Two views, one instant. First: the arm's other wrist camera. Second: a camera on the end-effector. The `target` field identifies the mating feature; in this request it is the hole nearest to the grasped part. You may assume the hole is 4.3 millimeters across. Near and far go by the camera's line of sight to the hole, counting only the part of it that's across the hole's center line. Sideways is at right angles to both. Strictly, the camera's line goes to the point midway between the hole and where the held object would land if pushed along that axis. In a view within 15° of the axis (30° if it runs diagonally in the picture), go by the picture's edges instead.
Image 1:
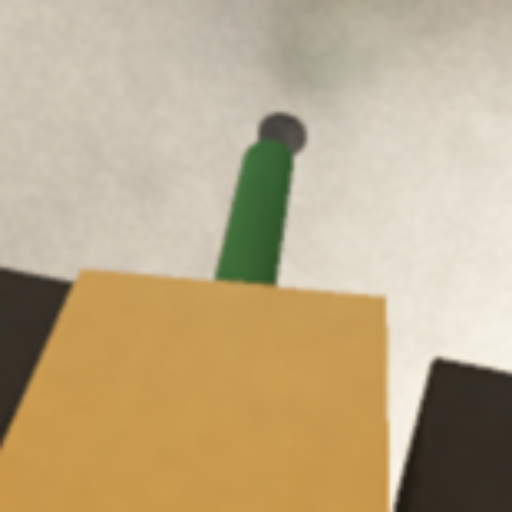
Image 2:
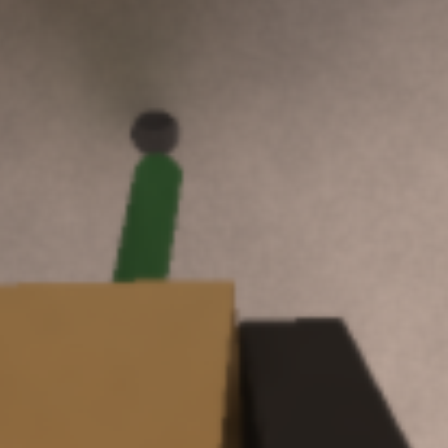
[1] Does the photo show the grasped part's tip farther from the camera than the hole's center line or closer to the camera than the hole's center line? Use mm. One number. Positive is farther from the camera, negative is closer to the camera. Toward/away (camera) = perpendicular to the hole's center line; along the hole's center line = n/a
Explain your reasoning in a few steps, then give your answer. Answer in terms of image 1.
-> Image 1: tip at [268, 163], hole at [282, 135]
Image 2: tip at [158, 175], hole at [155, 133]
Let g be the gap along the axis, d the offset away from image 1's camera, and s the offset to the right in image 1
s ≈ -0.2 mm
In image 1 it looks 2.4 mm out along the axis: 0.48 g + 0.88 d = 2.4
In image 2 it looks 3.4 mm out along the axis: 0.33 g - 0.91 d - 0.25 s = 3.4
Solving: g = 7.1 mm, d = -1.1 mm
=> -1.1
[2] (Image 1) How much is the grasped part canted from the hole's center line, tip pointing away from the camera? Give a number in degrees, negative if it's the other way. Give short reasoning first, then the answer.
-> If it were straight, the grasped part would be seen about 30° from end-on
It's seen about 25° from end-on
Its back end leans 30 - 25 = 5° closer to the camera, so its tip points farther from the camera
=> +5
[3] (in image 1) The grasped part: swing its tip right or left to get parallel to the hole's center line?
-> Right
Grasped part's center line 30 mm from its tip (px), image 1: [226, 382]
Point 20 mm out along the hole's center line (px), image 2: [164, 221]
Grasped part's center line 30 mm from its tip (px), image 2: [125, 365]
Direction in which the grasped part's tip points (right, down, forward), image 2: [0.12, -0.38, 0.92]
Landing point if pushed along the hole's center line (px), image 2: [155, 146]
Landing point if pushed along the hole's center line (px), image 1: [285, 123]
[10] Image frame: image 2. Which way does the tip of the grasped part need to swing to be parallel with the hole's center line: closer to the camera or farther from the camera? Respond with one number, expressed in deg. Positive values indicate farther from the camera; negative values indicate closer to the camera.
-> +4
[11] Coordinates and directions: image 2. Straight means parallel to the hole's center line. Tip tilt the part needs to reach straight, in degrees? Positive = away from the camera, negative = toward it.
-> +4°
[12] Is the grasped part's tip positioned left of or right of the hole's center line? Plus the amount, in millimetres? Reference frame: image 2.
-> Left, 0.2 mm
